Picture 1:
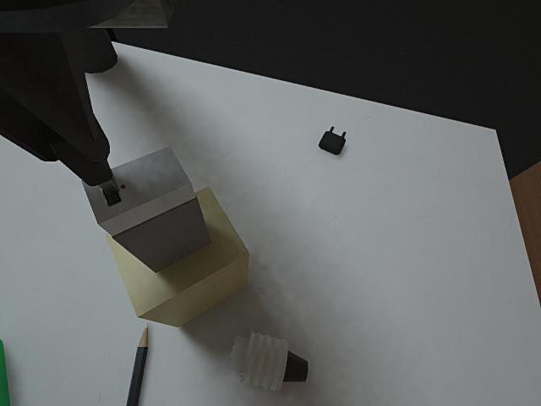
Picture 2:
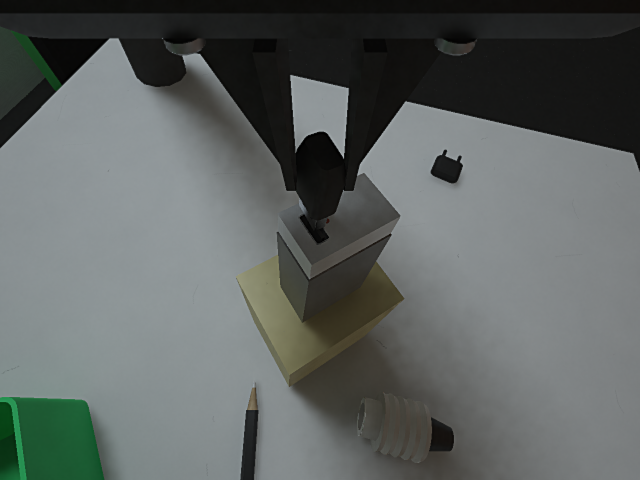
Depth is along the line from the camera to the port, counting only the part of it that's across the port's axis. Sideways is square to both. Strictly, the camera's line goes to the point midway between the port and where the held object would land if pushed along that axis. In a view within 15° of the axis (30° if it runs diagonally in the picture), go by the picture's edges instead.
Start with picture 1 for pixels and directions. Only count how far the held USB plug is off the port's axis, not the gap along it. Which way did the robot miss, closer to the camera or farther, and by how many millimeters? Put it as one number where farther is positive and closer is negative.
+3.8 mm
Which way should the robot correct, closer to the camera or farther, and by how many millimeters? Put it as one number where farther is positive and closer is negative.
-3.8 mm
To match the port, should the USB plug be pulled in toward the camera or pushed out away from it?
Pulled in
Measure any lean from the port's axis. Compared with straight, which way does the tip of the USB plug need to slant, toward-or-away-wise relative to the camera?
Toward the camera
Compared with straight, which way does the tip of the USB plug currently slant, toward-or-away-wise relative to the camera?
Away from the camera
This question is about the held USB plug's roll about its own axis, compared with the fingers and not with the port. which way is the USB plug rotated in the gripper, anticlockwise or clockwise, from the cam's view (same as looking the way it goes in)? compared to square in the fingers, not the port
anticlockwise
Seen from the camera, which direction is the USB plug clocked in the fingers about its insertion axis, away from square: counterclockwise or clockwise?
counterclockwise
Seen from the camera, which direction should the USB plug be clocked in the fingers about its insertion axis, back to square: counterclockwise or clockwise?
clockwise
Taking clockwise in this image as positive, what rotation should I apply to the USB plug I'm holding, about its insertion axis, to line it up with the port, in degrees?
-4°
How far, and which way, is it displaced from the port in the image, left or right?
2.5 mm right
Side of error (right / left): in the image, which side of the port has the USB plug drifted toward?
Right
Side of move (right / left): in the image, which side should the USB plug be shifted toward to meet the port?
Left
